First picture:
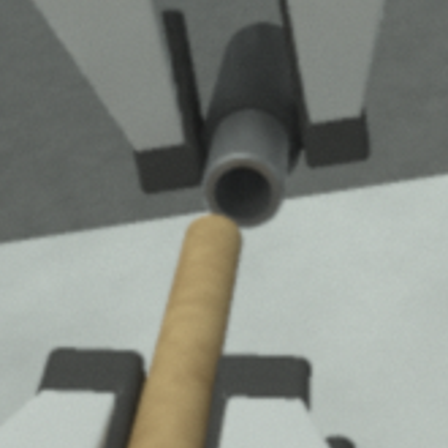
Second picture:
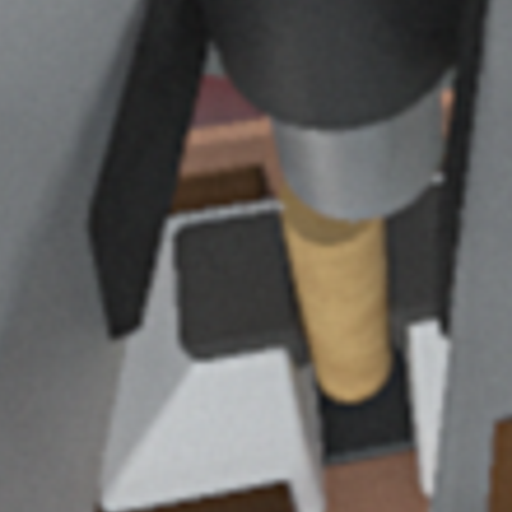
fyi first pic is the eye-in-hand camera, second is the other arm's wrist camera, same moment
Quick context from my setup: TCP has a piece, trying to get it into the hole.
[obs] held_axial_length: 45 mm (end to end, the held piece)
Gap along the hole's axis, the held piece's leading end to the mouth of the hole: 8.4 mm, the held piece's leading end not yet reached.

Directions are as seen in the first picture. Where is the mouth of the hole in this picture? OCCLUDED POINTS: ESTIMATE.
(243, 193)
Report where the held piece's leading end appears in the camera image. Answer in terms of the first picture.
(213, 239)
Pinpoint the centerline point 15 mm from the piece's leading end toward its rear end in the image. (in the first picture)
(191, 341)
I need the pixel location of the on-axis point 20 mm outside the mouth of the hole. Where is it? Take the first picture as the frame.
(226, 289)
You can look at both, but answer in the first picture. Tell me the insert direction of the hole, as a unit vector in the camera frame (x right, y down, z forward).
[-0.05, -0.41, 0.91]
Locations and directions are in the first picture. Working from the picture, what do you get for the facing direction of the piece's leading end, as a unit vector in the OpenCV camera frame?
[-0.01, -0.53, 0.85]
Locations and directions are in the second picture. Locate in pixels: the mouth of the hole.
(362, 143)
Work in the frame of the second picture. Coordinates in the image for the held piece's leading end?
(331, 195)
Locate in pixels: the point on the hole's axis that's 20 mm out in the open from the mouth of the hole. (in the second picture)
(385, 284)
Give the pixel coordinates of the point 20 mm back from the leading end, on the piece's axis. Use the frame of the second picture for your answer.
(342, 282)
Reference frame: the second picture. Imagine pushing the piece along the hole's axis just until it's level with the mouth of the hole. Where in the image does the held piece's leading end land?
(318, 130)
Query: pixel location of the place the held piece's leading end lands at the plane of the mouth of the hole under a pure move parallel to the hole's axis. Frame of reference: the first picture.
(221, 202)
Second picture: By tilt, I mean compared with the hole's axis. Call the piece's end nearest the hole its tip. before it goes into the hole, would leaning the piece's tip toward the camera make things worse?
yes
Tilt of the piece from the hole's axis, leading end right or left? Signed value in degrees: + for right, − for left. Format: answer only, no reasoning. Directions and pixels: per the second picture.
1.2
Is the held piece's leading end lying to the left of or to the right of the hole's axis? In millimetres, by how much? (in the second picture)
2.0 mm left
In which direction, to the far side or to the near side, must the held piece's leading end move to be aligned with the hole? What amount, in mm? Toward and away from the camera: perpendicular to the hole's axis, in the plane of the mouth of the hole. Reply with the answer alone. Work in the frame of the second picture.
1.3 mm to the near side
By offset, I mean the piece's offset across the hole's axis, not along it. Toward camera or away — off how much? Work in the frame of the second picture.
1.3 mm away from the camera.
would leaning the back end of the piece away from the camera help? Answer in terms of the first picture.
no
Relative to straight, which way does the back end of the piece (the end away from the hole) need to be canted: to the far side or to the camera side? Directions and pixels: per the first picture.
Camera side
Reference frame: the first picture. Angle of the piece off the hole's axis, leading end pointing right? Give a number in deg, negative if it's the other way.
0.5
